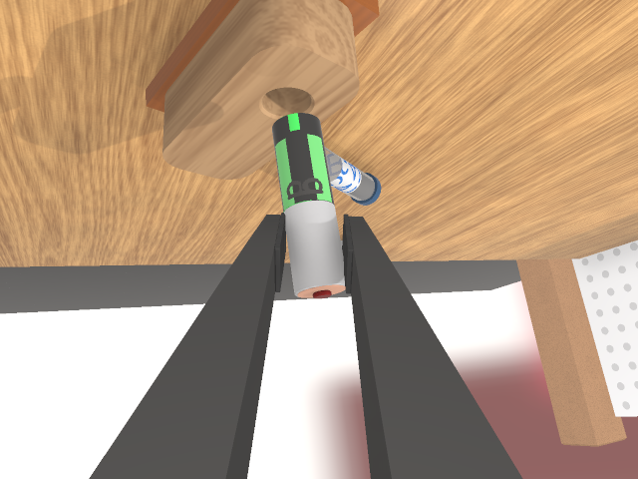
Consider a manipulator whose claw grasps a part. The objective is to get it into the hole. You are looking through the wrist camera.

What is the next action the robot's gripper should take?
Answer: Tilt the part's back end 5° to the left, pivoting on its tip. Move the part 2.4 mm to the left and 8.4 mm further from the camera. Then guide it straight in.
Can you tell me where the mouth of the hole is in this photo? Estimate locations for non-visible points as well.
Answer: [286, 104]
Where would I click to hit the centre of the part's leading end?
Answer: [296, 125]
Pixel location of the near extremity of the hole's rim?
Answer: [285, 89]
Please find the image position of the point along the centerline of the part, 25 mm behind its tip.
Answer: [308, 204]
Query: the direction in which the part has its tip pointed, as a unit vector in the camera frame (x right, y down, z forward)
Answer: [-0.15, -0.94, 0.30]
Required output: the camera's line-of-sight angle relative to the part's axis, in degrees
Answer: 60
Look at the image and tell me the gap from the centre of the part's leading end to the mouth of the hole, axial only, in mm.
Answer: 13.1
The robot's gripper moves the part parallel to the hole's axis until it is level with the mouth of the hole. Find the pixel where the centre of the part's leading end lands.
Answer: [293, 87]
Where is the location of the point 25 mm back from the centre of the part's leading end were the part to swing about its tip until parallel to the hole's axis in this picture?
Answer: [300, 204]
